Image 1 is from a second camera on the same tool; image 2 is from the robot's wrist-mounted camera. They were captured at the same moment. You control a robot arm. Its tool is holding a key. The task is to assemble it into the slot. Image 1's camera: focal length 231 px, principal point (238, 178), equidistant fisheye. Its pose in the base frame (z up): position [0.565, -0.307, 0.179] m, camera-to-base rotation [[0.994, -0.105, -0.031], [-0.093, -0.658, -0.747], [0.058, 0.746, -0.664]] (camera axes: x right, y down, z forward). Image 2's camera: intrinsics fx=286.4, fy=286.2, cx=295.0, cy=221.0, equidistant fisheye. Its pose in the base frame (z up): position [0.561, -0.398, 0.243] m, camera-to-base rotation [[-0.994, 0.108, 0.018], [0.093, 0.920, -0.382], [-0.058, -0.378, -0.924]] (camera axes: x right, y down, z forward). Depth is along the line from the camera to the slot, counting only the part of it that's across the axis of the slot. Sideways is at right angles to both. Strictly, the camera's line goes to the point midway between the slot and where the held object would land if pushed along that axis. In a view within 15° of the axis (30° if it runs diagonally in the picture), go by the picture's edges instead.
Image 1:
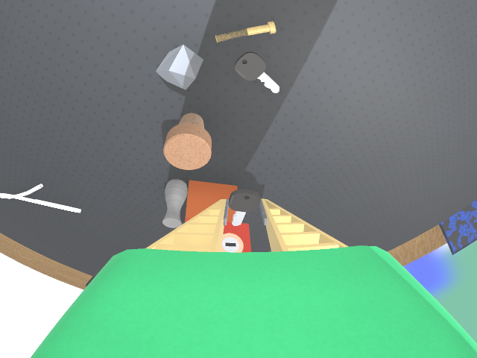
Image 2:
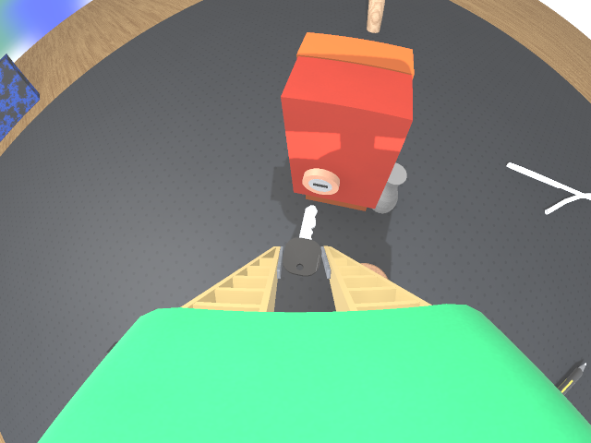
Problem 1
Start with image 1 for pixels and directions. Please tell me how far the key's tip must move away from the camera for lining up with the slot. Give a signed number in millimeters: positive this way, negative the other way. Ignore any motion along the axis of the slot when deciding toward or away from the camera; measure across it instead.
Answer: -15.3
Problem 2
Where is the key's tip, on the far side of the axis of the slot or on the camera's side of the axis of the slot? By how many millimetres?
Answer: Far side, 15.3 mm
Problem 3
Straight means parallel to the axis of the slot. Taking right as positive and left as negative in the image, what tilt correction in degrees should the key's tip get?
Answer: -2°
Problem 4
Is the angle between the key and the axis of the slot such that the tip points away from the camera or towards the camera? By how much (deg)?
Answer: Away, 1 degree
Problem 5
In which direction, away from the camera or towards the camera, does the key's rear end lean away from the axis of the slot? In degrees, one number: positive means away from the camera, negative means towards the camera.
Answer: -1
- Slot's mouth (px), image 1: (230, 244)
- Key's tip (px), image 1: (235, 224)
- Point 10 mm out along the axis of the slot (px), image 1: (233, 239)
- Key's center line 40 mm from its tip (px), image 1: (246, 195)
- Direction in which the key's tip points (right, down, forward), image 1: [-0.21, 0.66, 0.72]
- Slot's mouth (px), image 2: (320, 185)
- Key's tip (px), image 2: (312, 206)
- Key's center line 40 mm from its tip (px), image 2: (299, 267)
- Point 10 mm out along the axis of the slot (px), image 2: (316, 200)
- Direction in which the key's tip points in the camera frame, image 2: [0.21, -0.91, 0.36]
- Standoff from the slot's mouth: 7.0 mm
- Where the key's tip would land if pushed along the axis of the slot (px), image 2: (315, 196)
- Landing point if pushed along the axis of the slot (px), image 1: (233, 228)
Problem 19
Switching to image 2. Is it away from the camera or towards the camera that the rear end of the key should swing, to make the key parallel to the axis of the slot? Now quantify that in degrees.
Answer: 0 degrees
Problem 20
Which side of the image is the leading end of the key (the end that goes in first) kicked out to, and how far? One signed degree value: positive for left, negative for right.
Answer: 2°
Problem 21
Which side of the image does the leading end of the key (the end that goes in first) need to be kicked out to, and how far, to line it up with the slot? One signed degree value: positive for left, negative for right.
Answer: -2°
